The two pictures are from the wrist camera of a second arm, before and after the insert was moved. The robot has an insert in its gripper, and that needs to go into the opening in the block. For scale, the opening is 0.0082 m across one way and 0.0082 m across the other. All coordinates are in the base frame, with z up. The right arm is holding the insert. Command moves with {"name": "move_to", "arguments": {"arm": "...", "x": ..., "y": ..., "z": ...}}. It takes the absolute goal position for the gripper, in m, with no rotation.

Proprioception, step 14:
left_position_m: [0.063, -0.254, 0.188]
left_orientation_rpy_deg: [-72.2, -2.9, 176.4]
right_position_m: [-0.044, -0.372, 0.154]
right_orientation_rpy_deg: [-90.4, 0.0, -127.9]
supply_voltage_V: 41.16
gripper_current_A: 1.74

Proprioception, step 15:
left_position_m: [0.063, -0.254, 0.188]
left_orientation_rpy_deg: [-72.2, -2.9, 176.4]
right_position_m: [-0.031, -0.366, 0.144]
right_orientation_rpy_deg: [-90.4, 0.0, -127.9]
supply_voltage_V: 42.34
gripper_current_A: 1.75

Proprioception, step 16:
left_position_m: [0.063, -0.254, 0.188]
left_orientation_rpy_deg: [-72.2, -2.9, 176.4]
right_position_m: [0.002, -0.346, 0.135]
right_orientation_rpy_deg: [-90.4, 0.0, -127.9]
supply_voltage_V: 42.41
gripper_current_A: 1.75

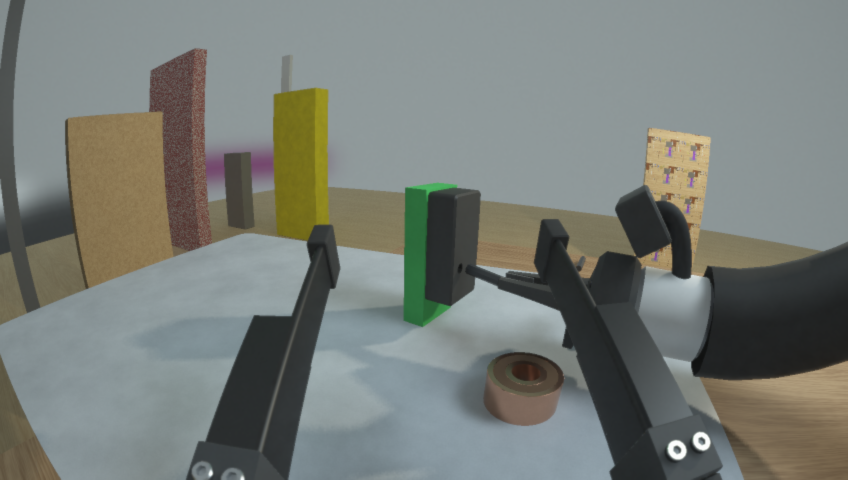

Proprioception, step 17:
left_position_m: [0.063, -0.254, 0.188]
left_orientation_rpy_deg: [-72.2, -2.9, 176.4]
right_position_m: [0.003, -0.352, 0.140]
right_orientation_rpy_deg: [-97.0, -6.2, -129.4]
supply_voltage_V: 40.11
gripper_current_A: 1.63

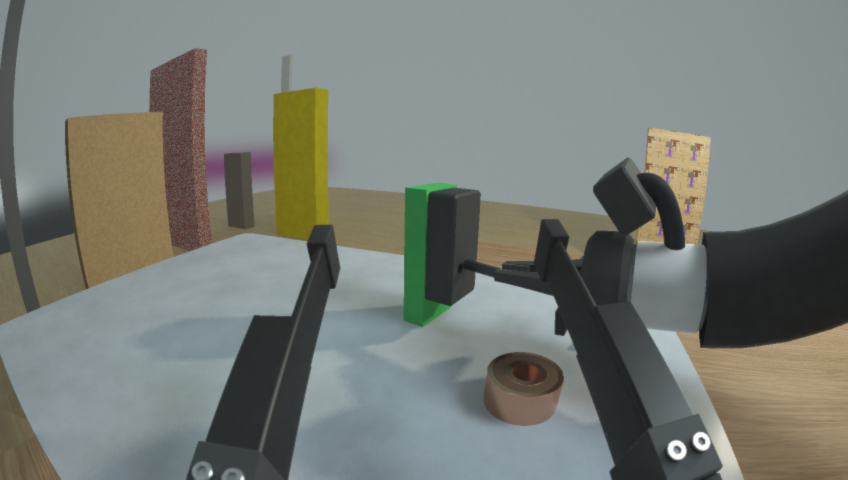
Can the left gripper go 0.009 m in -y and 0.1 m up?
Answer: {"name": "move_to", "arguments": {"arm": "left", "x": 0.063, "y": -0.263, "z": 0.288}}
